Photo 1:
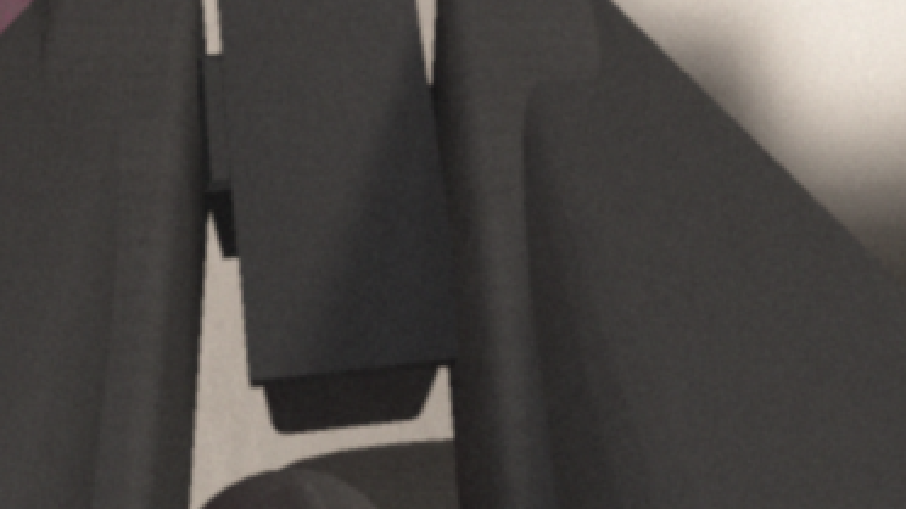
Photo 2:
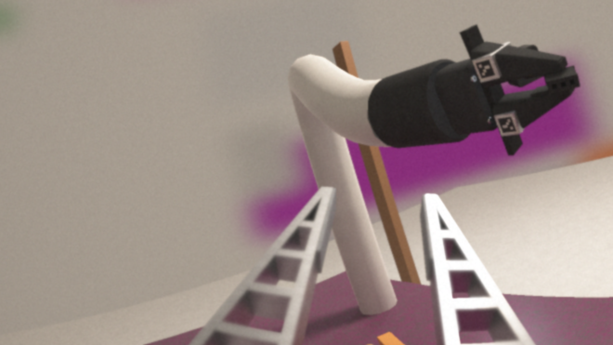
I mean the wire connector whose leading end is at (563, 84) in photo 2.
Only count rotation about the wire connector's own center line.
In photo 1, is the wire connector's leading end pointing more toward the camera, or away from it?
Away
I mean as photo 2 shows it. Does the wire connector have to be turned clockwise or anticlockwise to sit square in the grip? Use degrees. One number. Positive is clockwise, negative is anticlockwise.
-6
